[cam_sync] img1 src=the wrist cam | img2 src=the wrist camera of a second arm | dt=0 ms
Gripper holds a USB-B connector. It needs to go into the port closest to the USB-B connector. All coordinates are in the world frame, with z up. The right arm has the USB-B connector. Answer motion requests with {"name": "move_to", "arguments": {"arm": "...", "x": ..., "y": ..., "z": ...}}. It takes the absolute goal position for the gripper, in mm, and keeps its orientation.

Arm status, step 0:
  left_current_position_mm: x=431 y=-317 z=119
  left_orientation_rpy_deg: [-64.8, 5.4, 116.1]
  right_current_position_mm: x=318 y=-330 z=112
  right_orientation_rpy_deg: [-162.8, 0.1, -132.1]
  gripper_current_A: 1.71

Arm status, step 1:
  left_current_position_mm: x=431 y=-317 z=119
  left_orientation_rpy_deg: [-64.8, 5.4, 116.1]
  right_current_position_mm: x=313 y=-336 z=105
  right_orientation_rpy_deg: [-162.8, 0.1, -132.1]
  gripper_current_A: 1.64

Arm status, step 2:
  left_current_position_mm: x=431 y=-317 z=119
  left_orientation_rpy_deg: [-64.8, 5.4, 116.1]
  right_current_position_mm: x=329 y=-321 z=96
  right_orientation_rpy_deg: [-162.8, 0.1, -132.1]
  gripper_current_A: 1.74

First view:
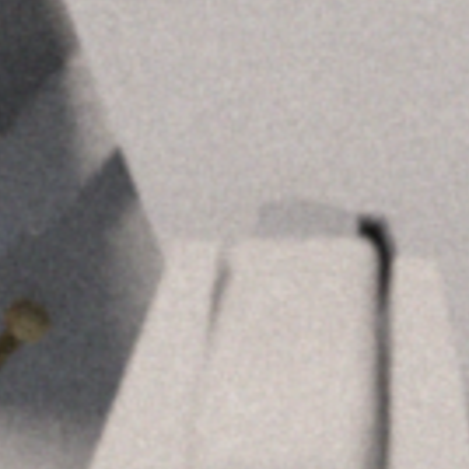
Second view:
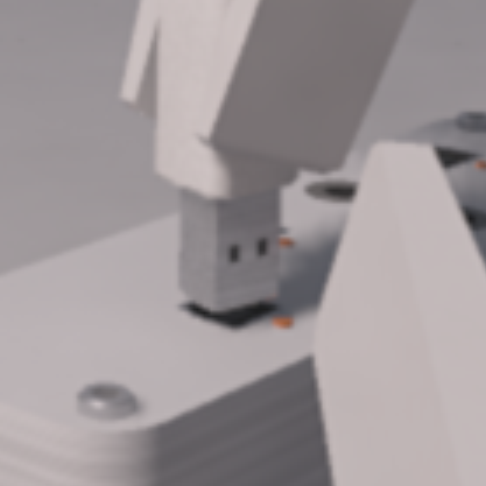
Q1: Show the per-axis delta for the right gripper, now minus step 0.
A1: x=11 y=9 z=-16
